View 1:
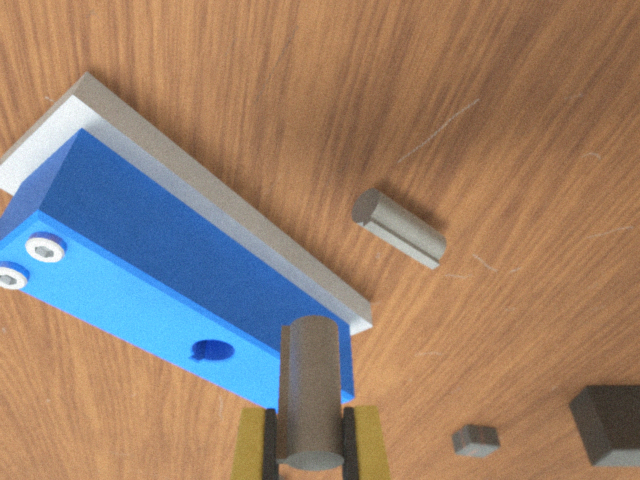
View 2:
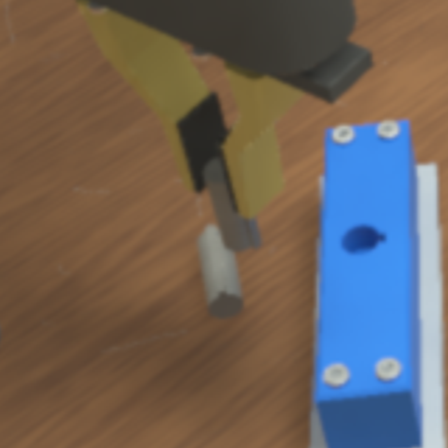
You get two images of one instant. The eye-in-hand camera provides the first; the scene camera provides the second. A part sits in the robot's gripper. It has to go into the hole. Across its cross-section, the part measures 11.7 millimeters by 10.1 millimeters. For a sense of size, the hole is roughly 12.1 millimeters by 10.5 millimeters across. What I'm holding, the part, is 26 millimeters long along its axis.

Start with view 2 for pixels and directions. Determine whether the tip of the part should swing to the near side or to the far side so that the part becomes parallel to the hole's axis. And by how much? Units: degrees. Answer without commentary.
0.1° to the near side
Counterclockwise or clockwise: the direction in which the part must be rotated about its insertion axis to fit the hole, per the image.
counterclockwise
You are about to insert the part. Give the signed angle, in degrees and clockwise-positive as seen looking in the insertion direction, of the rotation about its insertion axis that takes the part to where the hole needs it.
-38.3°
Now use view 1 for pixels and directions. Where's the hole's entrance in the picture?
(213, 351)
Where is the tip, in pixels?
(313, 328)
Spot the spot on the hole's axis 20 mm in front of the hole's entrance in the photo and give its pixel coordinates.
(201, 433)
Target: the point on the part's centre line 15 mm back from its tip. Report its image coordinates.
(314, 397)
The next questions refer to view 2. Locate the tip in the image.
(240, 237)
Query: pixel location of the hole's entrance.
(360, 239)
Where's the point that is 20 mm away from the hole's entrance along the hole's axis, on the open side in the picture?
(349, 188)
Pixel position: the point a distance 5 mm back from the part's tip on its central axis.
(237, 225)
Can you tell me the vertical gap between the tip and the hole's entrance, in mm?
6
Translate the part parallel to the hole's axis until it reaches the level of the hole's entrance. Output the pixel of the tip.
(244, 252)
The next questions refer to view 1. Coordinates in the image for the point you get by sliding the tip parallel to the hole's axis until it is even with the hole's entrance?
(313, 304)
